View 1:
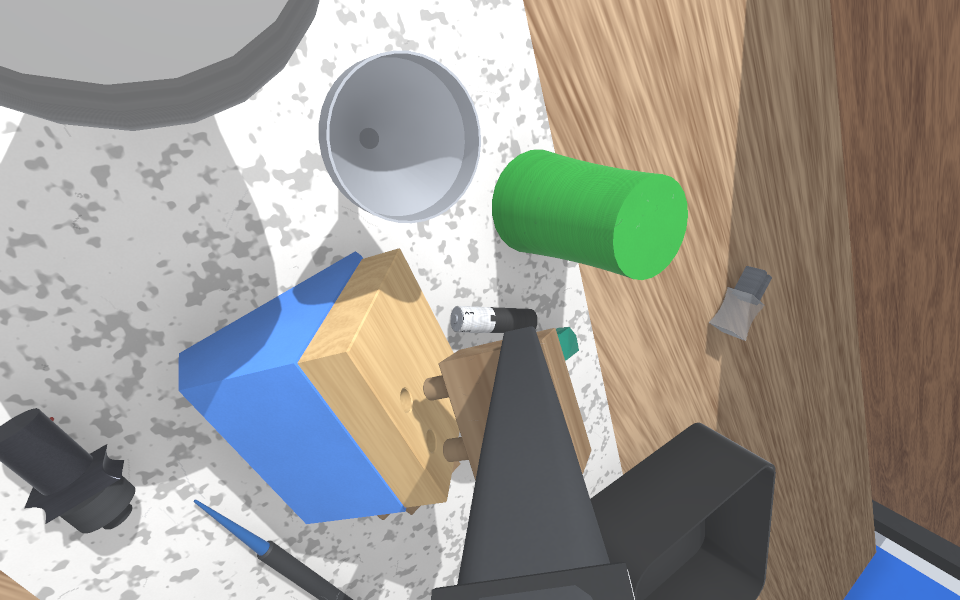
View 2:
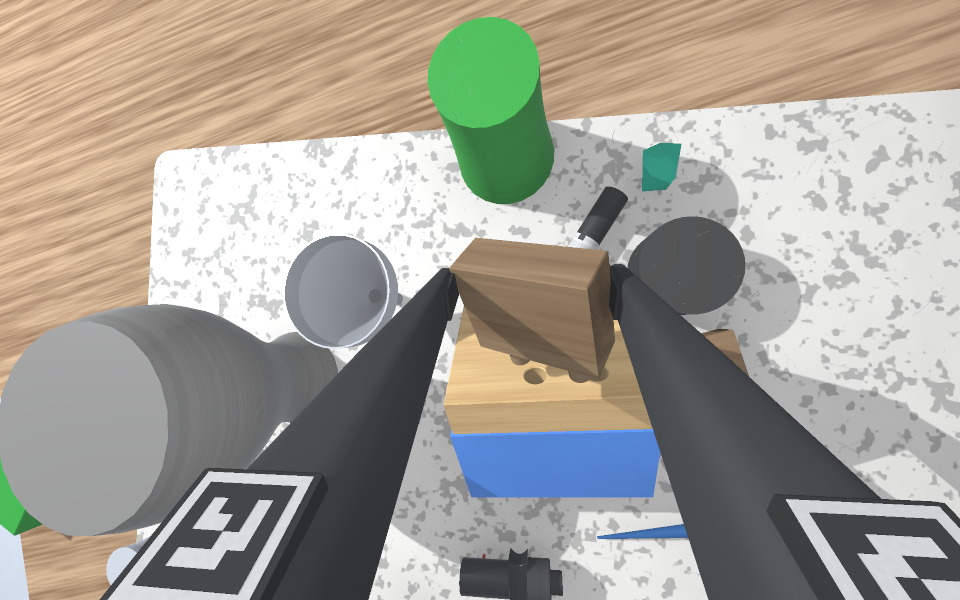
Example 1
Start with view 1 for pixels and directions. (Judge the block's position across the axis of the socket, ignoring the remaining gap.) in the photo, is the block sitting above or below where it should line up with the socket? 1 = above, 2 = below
2
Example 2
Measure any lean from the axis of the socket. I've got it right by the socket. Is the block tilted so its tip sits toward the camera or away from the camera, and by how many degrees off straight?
Tip away from the camera, 8.2°
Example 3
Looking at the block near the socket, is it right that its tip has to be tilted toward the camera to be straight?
Yes
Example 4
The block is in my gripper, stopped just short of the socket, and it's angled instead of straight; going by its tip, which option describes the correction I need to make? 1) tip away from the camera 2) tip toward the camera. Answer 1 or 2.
2
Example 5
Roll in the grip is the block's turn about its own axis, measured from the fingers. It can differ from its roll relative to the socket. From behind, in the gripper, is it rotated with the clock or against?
with
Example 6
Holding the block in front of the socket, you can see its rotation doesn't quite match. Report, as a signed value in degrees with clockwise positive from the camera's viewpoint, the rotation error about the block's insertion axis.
+27.0 degrees
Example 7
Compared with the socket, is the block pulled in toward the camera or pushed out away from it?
Pulled in
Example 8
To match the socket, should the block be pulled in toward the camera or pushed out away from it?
Pushed out
